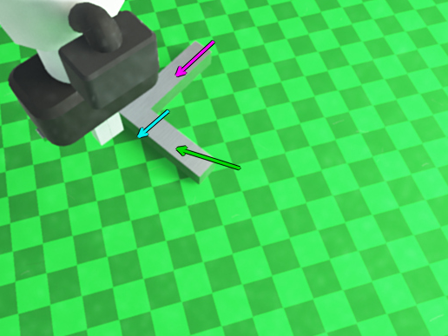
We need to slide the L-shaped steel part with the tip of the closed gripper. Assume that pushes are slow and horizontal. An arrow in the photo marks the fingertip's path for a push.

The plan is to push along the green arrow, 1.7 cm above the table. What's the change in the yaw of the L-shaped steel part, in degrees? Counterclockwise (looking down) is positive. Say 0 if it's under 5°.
-18
